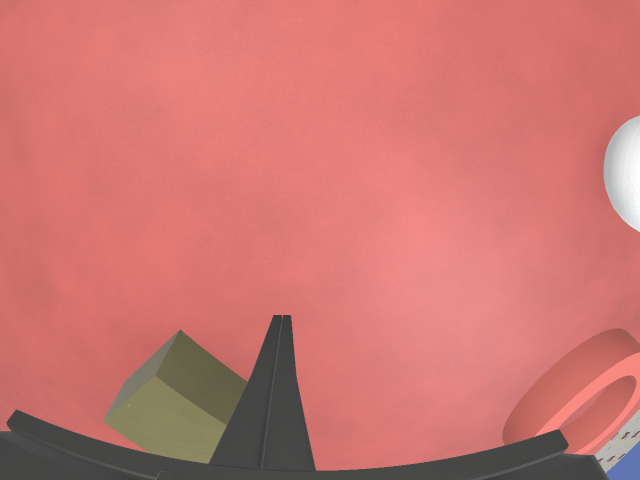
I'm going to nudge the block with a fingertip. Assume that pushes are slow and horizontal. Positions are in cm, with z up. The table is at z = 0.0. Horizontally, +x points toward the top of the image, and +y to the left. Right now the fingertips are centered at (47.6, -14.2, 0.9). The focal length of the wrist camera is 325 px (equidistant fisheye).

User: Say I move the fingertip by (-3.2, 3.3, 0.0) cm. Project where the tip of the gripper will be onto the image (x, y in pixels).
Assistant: (209, 390)

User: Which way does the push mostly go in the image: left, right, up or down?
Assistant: left

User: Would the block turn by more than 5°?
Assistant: No.

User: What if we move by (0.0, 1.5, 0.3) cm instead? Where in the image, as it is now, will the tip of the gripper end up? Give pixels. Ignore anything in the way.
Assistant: (239, 336)

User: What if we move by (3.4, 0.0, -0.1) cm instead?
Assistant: (277, 237)
